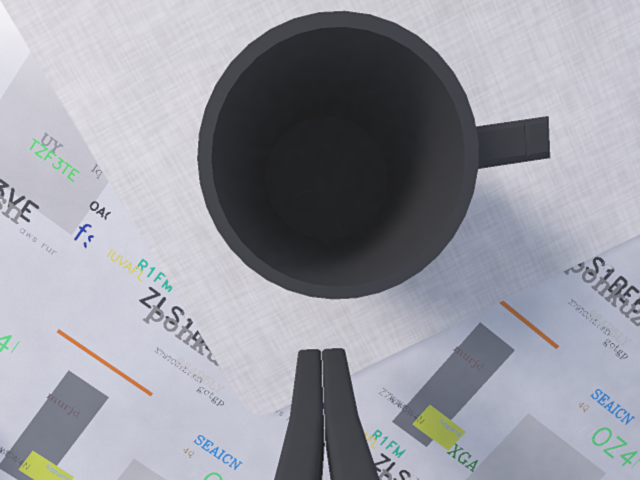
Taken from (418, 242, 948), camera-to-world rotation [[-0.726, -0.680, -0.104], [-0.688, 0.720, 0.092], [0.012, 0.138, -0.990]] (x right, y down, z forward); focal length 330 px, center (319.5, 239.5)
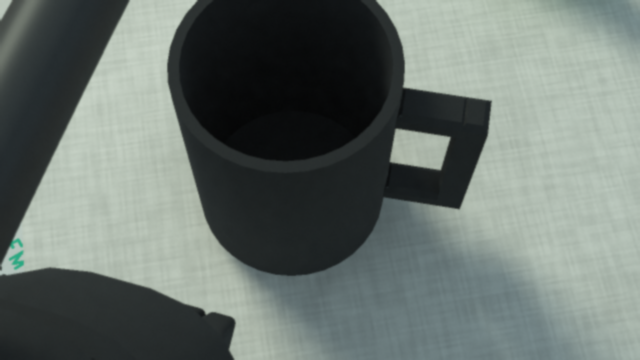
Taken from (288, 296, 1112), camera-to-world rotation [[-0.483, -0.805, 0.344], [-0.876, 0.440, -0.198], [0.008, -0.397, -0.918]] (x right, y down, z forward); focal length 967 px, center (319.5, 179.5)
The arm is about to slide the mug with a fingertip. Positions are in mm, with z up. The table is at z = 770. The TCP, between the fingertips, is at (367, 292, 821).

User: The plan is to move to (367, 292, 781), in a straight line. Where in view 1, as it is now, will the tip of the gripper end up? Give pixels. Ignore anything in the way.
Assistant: (320, 327)

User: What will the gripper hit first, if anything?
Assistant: Nothing

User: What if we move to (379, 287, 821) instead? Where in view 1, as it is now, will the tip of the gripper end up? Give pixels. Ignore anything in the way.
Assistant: (309, 339)

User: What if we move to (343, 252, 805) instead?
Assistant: (420, 323)

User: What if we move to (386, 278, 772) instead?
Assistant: (313, 280)

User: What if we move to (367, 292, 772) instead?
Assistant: (320, 321)

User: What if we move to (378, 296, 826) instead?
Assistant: (295, 363)

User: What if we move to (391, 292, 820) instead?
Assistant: (279, 327)

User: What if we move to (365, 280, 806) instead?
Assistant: (342, 335)
